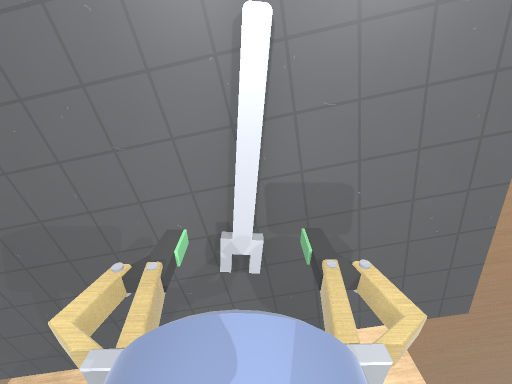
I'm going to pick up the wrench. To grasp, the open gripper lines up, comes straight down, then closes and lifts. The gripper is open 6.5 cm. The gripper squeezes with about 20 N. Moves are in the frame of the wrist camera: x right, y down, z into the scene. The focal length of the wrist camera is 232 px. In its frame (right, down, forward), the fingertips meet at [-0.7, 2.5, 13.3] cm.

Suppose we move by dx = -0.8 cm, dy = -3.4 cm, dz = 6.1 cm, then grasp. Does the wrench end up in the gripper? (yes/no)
yes

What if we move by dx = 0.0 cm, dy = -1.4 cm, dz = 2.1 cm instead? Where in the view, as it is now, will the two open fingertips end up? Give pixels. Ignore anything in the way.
[197, 208] and [294, 207]

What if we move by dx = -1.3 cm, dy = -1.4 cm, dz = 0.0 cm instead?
[164, 211] and [277, 210]

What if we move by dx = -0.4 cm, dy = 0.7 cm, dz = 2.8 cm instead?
[193, 238] and [286, 237]

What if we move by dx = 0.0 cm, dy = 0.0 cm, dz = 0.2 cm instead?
[188, 235] and [300, 234]

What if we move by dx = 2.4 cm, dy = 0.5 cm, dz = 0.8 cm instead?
[231, 241] and [337, 240]

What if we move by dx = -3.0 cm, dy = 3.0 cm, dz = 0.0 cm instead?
[134, 288] and [248, 286]

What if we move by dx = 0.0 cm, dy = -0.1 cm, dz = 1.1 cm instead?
[192, 231] and [297, 230]

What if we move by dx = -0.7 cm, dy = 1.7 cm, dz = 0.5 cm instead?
[178, 263] and [288, 262]
